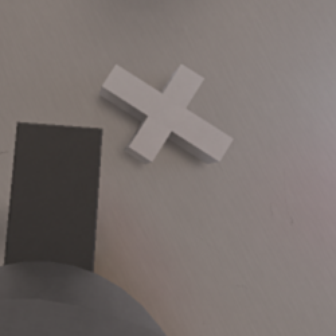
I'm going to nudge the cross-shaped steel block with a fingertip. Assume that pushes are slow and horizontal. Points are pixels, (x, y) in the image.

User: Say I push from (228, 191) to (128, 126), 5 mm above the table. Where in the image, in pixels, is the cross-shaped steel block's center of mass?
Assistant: (162, 115)

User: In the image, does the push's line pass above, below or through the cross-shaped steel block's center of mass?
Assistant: Below it

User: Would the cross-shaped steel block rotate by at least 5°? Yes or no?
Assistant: Yes
